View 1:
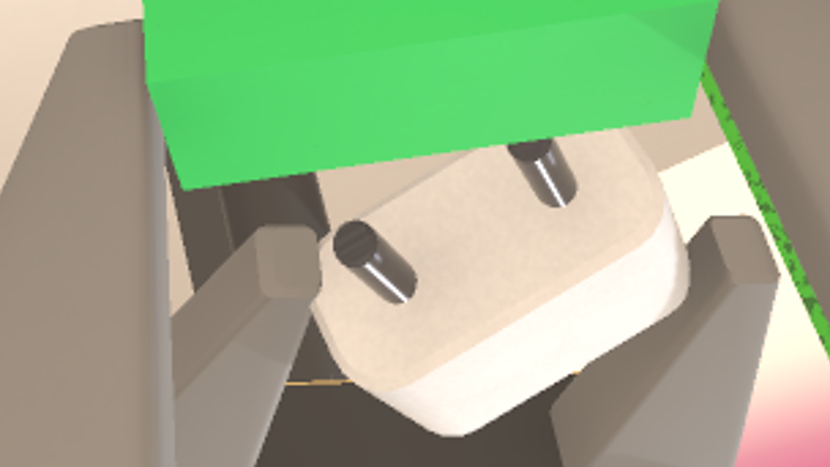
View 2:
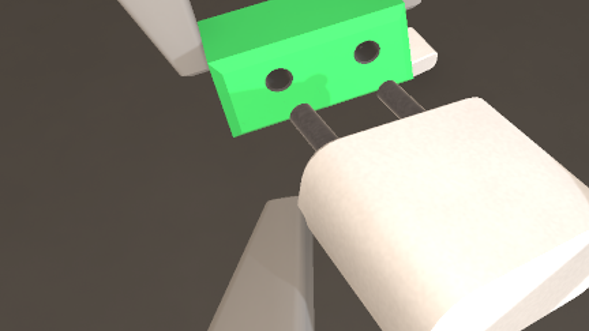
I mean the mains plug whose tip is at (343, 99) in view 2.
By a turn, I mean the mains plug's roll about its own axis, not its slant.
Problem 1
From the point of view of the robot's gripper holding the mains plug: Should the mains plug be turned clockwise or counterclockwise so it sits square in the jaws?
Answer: Counterclockwise
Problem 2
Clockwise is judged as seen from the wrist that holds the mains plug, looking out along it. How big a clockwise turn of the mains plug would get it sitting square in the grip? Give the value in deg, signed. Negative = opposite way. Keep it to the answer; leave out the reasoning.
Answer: -20
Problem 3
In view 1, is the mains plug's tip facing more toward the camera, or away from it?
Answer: Toward
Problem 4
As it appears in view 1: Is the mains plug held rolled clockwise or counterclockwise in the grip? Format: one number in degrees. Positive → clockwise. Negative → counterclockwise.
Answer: -20
